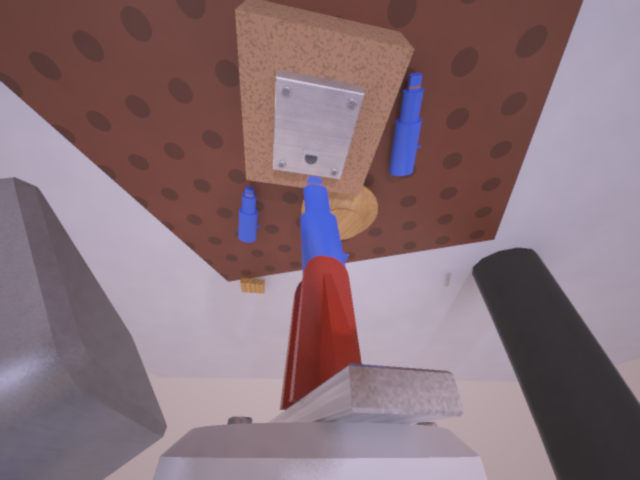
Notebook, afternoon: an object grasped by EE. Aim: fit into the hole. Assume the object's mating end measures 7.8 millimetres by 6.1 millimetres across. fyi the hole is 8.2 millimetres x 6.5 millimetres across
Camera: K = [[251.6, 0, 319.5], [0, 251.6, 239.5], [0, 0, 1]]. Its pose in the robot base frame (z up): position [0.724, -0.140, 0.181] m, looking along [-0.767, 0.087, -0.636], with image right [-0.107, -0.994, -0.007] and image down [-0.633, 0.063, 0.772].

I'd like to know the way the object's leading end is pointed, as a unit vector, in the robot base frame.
[0.07, 0.09, -0.99]
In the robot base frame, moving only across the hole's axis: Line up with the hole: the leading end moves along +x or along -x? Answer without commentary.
-x
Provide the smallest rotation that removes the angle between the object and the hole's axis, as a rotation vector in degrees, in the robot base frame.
[-5, 4, 0]
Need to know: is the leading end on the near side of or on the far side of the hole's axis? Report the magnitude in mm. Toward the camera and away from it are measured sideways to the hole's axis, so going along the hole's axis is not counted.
Near side, 3.2 mm
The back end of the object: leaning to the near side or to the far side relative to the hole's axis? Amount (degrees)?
Far side, 3°
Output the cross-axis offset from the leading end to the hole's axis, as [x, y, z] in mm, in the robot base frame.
[-2.8, 2.8, 0.0]
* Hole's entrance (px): (310, 158)
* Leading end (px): (314, 179)
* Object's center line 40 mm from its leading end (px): (321, 239)
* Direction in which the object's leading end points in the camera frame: [-0.09, -0.81, 0.59]
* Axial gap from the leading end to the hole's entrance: 24.7 mm
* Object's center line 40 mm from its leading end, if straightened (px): (312, 236)
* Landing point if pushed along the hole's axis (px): (315, 154)
